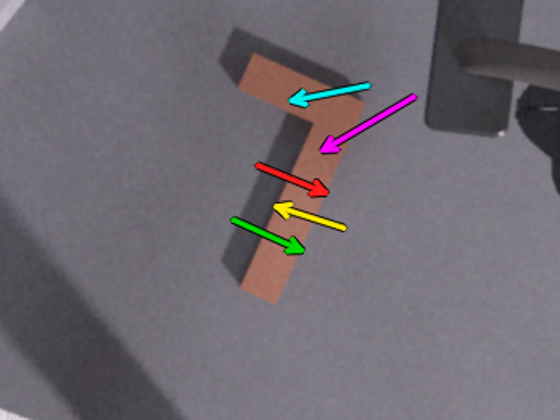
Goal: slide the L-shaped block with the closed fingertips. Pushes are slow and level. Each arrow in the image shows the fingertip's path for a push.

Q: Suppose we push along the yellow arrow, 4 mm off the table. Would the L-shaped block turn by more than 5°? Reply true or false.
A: true
